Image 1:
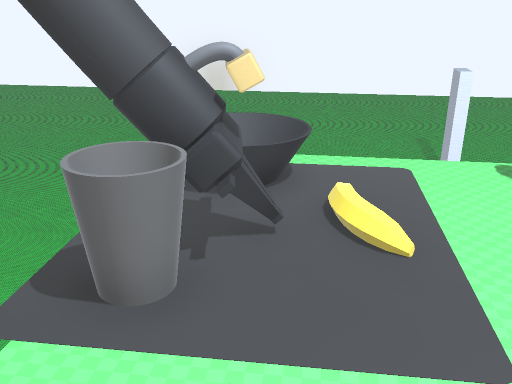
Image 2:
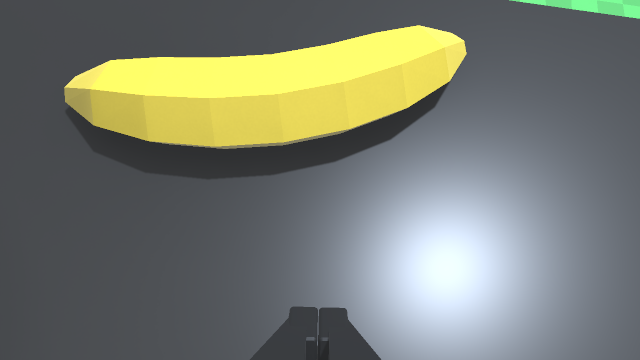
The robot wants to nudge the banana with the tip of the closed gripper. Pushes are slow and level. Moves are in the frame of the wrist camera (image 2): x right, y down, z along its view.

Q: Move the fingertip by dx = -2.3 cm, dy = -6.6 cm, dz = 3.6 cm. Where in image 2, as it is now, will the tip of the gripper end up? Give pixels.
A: (246, 84)

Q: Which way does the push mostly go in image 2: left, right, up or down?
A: up

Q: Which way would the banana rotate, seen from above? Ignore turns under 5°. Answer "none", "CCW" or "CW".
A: CW
